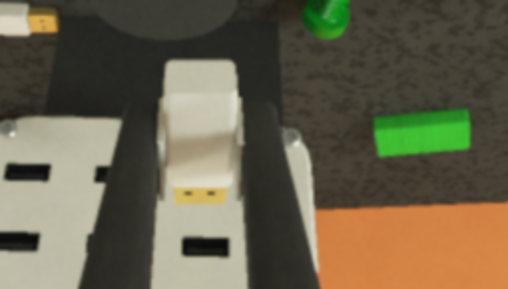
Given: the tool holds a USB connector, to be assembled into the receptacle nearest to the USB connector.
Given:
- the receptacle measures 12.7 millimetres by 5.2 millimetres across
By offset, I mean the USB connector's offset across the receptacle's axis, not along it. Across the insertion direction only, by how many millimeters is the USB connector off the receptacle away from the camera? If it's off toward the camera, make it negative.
+3 mm

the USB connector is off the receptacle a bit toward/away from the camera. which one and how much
away, 3 mm

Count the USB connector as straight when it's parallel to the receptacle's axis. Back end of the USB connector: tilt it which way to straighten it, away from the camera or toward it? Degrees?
Toward the camera, 3°

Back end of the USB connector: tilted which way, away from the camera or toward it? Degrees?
Away from the camera, 3°

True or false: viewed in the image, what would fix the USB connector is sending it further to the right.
True

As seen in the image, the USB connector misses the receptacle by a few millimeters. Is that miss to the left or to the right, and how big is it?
To the left, 2 mm
